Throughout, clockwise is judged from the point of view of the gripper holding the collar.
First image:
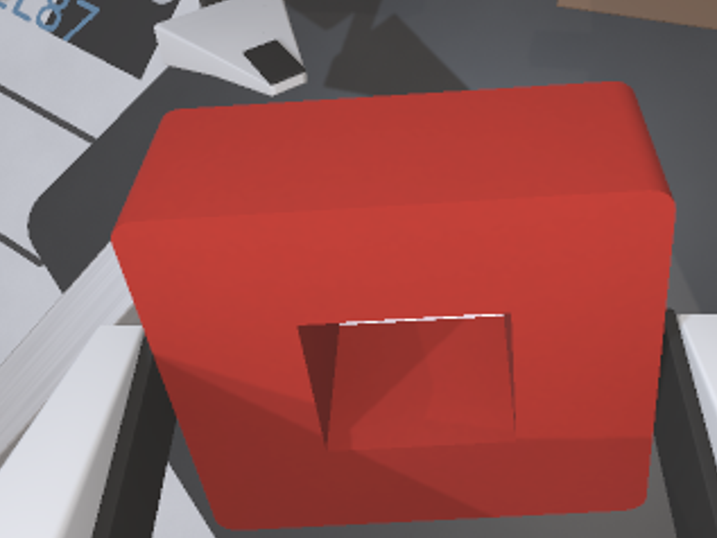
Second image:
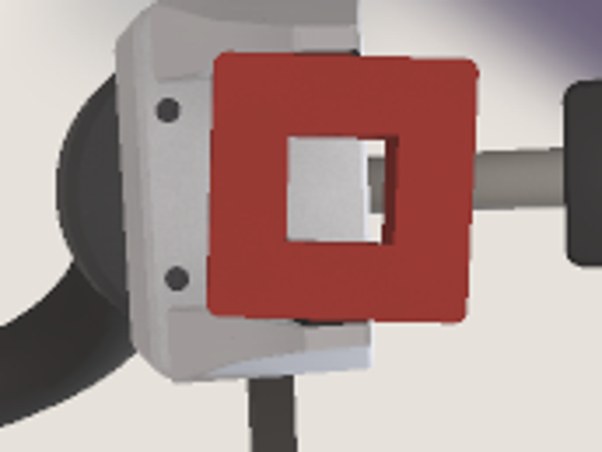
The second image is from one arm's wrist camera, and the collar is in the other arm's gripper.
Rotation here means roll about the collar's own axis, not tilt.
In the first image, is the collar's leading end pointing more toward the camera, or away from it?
Away
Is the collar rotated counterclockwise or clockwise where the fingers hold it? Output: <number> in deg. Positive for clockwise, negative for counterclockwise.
-5
